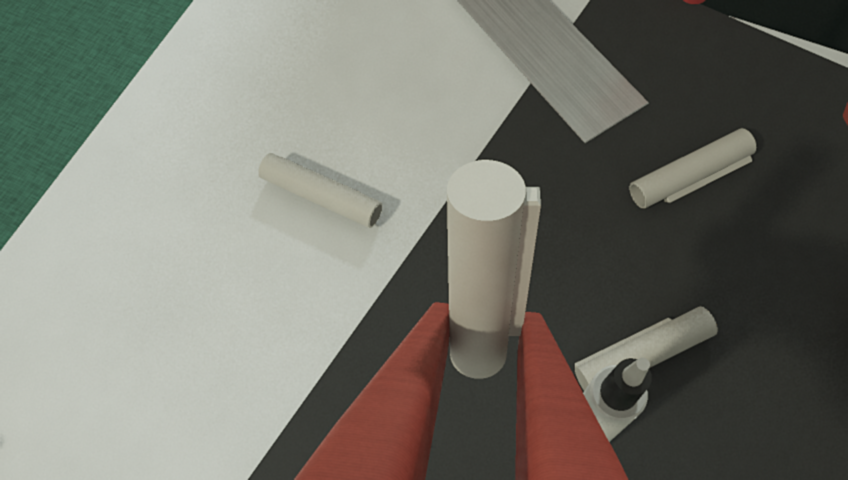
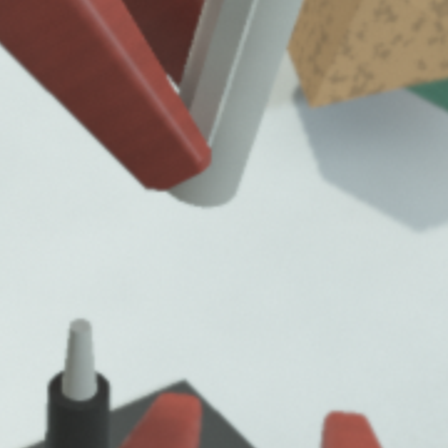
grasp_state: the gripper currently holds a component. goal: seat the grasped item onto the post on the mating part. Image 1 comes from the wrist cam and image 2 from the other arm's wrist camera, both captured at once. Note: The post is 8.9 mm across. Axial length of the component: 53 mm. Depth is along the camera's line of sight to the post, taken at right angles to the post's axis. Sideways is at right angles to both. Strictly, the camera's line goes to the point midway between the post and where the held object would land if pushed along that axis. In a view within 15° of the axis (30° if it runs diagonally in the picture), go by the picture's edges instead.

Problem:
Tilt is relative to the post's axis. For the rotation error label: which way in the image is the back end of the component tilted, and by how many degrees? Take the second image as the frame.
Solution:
Right, 11°
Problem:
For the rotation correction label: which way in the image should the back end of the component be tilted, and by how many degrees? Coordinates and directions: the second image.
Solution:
Left, 11°
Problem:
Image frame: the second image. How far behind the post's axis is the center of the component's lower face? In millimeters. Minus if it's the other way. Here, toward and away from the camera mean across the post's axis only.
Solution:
30.6
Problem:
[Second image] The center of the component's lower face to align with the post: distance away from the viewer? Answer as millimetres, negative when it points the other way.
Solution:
-30.6
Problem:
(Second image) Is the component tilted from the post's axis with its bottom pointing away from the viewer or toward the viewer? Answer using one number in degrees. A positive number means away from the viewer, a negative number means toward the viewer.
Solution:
5
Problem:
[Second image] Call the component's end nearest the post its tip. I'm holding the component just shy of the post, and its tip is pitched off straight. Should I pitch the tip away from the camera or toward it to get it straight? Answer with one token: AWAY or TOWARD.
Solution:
TOWARD
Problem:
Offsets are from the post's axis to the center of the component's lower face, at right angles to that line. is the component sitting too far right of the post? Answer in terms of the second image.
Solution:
yes
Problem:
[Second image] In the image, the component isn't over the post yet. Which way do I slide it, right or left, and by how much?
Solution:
Left, 14.1 mm
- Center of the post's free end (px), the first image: (643, 364)
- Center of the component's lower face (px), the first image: (478, 353)
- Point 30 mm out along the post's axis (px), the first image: (682, 317)
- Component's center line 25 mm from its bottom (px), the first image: (481, 288)
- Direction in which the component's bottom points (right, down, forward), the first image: [0.03, 0.59, 0.81]
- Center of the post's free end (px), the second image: (80, 325)
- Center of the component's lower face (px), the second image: (196, 180)
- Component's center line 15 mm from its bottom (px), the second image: (223, 94)
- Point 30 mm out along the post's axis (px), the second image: (84, 118)
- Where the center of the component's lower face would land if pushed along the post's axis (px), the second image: (195, 187)
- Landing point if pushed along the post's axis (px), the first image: (478, 354)
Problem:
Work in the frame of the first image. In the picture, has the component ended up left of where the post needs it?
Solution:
Yes
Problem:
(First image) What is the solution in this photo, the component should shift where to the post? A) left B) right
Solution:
B
